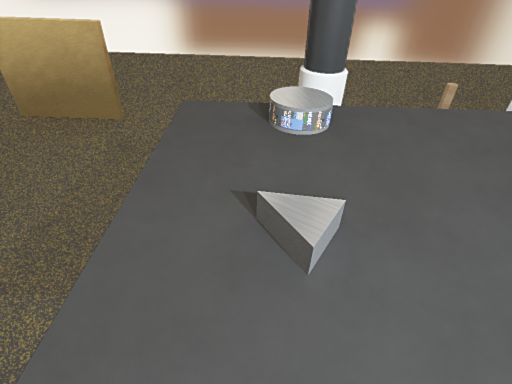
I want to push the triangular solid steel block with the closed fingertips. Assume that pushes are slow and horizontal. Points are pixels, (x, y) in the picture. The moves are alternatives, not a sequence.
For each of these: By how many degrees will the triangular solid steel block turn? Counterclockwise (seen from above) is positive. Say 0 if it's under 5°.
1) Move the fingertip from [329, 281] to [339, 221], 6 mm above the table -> 11
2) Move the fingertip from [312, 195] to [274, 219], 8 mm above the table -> 30
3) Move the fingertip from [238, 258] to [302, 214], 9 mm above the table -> -35
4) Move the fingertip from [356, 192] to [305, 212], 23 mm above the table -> -26
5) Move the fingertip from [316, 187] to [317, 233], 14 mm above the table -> -40
